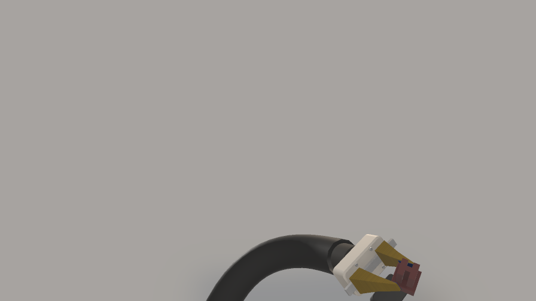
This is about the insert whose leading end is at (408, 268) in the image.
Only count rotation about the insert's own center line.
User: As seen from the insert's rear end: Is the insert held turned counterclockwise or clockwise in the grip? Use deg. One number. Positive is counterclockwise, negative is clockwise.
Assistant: -18
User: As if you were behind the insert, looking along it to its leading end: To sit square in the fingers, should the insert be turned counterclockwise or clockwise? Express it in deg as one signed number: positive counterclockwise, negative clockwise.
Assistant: +18
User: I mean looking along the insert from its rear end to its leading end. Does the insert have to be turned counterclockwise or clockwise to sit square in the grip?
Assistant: counterclockwise
